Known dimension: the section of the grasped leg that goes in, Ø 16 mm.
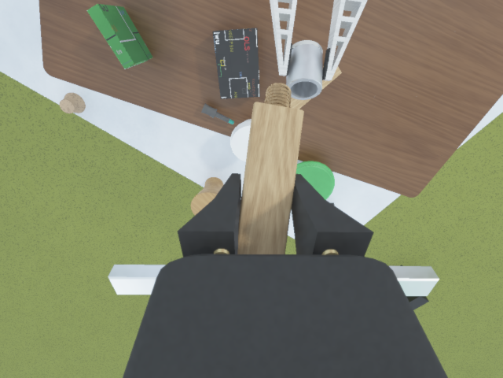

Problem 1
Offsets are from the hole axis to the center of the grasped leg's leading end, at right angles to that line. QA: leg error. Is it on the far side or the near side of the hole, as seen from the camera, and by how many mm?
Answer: Near side, 6 mm
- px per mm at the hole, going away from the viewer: 1.0
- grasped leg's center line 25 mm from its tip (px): (274, 124)
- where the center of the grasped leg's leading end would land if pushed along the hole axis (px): (279, 83)
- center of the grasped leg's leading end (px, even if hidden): (278, 92)
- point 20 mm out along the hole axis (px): (303, 118)
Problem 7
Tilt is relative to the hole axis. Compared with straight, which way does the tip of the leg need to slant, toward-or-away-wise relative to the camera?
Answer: Toward the camera
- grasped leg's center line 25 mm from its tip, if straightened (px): (276, 129)
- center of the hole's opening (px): (303, 90)
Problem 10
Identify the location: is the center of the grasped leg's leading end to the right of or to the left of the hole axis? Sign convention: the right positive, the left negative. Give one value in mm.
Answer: -16
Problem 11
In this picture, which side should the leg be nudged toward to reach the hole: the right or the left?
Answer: It should be nudged toward the right.
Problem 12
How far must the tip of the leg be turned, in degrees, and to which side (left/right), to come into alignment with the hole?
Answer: 3 degrees, left
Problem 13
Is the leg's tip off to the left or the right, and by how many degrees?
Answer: The right, 3°
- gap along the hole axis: 6 mm
